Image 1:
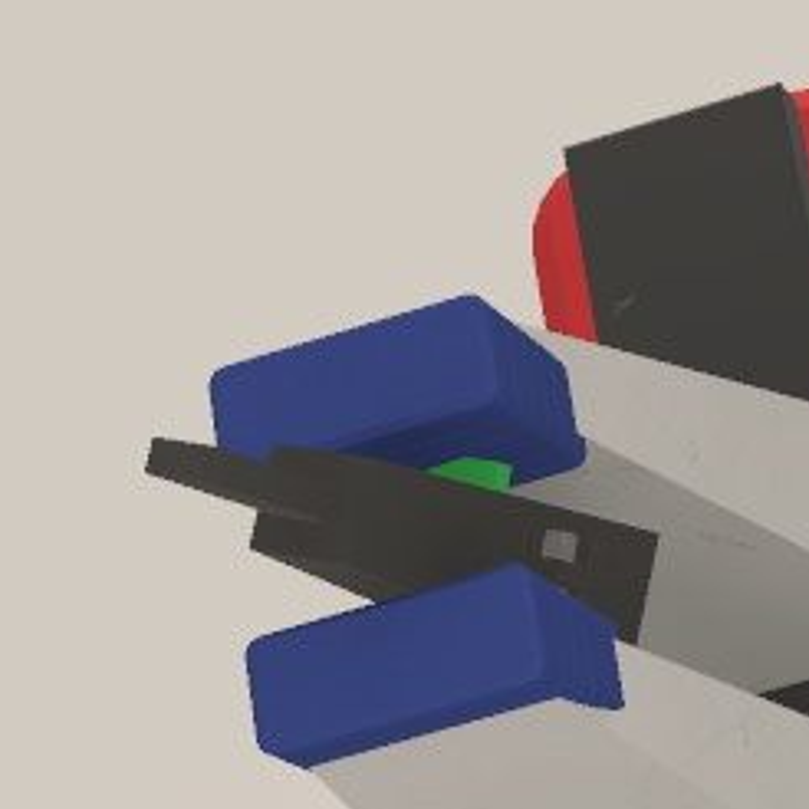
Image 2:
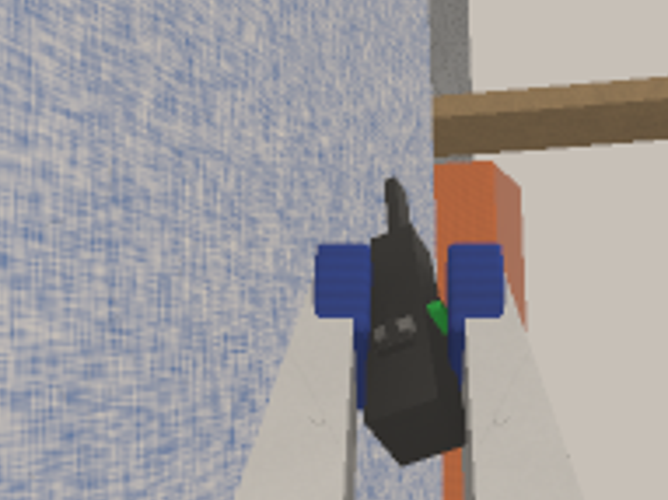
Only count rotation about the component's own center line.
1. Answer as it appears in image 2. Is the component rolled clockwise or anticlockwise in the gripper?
anticlockwise
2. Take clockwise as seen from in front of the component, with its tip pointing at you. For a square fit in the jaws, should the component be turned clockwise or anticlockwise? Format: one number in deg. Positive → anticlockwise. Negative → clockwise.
+25
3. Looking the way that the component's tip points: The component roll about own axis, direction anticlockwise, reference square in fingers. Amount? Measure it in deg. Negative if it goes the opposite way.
+25
